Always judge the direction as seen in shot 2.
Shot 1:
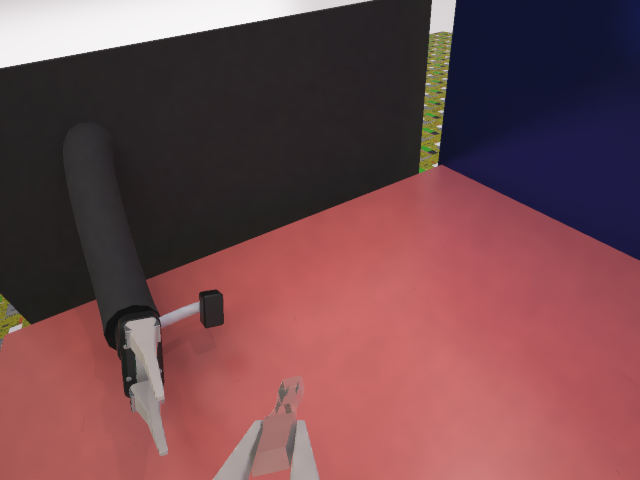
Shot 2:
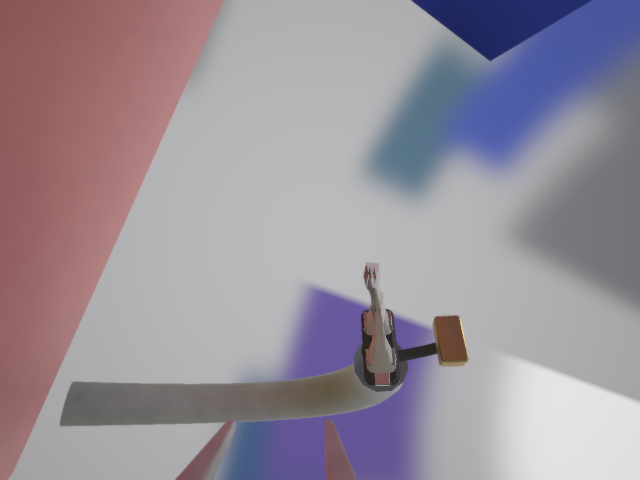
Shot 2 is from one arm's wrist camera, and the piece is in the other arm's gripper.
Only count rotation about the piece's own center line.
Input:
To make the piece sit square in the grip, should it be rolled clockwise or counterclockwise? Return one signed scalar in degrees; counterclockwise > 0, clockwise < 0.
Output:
13
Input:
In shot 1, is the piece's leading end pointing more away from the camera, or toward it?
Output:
Away
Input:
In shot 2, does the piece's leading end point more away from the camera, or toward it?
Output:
Toward
